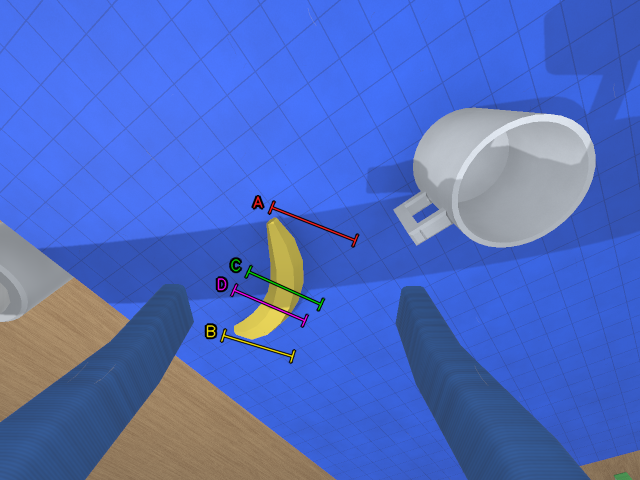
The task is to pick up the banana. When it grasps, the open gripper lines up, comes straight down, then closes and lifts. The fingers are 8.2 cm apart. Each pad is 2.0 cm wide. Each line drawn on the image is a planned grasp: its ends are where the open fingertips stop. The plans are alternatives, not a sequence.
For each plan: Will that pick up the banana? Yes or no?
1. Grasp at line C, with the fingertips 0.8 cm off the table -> Yes
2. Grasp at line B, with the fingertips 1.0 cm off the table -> No
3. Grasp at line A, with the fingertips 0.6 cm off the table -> No
